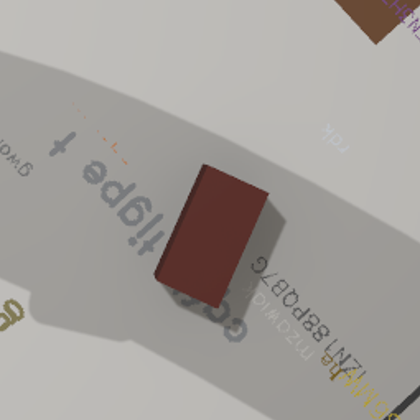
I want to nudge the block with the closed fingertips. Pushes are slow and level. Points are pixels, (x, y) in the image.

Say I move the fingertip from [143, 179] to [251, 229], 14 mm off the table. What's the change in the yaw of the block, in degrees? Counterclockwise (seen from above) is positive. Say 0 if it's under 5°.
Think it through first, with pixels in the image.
In the image, it goes mostly right.
The center of mass is at [210, 234].
The push's line passes above the center of mass.
Pushing right, above the center of mass, turns it clockwise.
Answer: -47
